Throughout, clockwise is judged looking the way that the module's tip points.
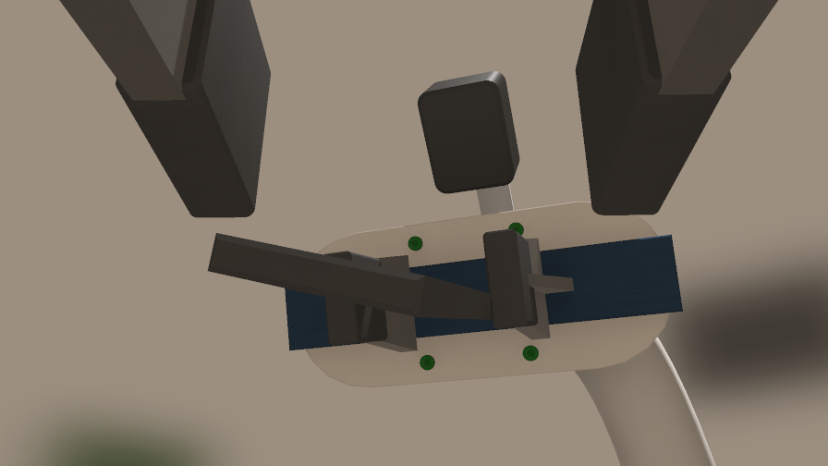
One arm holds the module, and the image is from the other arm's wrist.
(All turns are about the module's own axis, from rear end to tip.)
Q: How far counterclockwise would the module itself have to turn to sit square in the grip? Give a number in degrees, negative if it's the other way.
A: -18
